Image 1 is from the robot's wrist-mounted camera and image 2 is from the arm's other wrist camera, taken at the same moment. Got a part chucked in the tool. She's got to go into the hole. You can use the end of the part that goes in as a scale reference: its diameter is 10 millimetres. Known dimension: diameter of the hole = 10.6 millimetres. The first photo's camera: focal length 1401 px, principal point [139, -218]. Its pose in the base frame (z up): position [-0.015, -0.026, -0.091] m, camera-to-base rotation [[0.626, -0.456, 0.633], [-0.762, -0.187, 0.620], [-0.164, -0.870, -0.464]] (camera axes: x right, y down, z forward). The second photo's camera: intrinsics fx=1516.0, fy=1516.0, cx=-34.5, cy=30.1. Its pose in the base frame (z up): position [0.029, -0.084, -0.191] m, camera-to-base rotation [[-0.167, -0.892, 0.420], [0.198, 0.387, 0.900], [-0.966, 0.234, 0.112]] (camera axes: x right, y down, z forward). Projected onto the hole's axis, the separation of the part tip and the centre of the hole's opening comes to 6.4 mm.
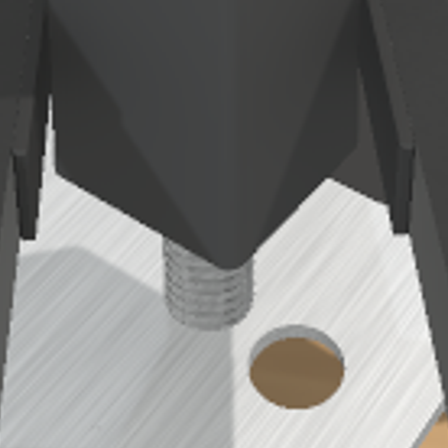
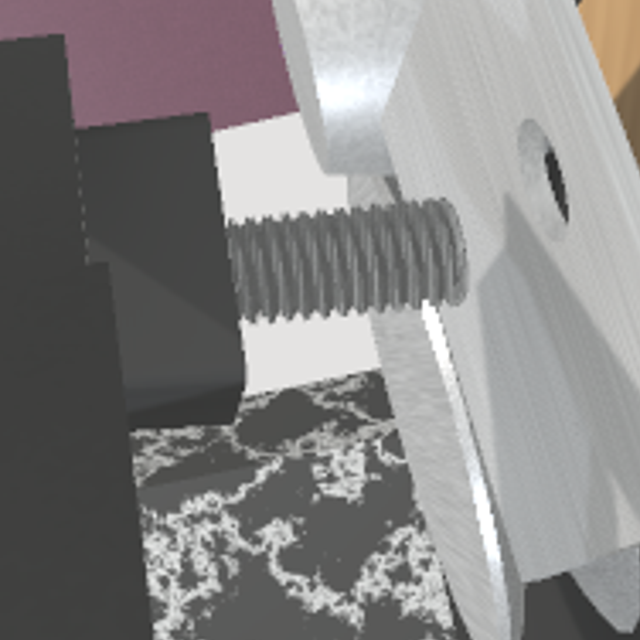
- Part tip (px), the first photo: [208, 298]
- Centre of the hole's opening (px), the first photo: [296, 365]
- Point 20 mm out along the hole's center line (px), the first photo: [287, 240]
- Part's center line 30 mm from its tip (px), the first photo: [206, 82]
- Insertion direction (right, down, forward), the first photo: [0.10, 0.85, 0.51]
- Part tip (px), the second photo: [453, 250]
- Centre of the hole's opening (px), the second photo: [542, 180]
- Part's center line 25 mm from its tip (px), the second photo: [172, 278]
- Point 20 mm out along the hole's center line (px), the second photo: [305, 227]
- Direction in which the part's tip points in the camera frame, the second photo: [0.99, -0.11, -0.07]
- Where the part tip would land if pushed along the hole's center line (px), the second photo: [525, 236]
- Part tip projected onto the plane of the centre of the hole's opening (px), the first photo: [213, 336]
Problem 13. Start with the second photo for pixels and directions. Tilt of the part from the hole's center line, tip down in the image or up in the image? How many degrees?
Down, 6 degrees
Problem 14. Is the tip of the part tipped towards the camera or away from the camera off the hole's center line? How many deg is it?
Towards, 1 degree
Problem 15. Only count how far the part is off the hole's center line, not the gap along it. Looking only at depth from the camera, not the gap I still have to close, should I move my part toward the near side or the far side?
Toward the near side.
